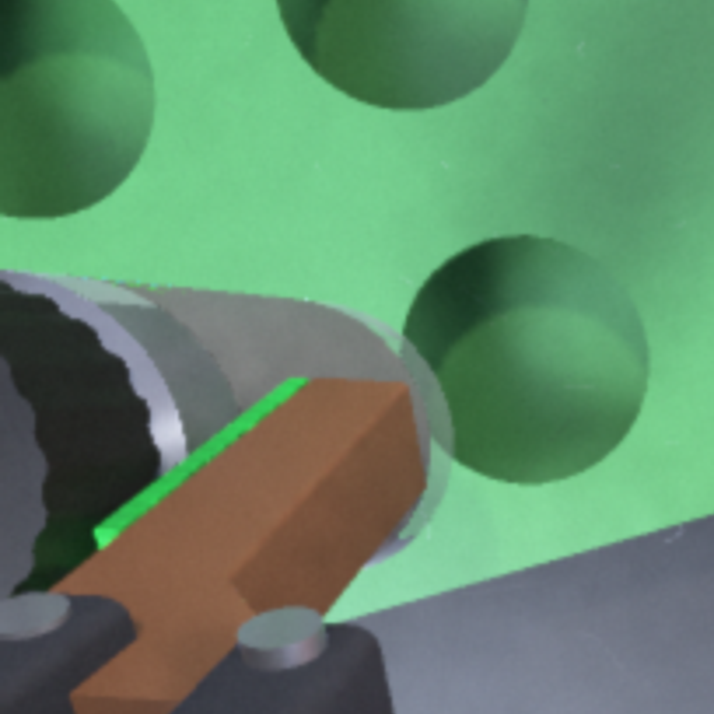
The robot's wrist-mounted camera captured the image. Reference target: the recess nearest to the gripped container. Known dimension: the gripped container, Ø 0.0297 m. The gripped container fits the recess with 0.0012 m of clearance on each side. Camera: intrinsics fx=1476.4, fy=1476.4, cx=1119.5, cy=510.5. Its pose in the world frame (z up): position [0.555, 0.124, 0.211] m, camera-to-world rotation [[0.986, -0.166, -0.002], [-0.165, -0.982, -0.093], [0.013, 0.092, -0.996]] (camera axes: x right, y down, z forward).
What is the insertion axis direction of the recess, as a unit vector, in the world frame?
[0.00, 0.00, -1.00]
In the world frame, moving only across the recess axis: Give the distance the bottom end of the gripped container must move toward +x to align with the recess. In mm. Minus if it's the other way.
12
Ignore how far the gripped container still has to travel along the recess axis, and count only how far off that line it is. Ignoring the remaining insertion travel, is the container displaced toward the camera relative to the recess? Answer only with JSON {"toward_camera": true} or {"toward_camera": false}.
{"toward_camera": false}
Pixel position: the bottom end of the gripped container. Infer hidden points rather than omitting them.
x=325, y=439
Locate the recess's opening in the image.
x=524, y=360
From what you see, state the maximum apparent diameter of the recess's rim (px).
254
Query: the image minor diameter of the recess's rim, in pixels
243
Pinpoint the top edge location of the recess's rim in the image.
x=516, y=235
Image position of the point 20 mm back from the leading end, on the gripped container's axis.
x=215, y=447
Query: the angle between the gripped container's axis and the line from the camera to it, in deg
28
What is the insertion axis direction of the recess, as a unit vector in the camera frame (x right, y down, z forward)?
[-0.01, -0.09, 1.00]
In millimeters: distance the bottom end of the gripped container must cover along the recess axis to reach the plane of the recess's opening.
30 mm
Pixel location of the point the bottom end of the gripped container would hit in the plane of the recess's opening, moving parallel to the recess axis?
x=446, y=428
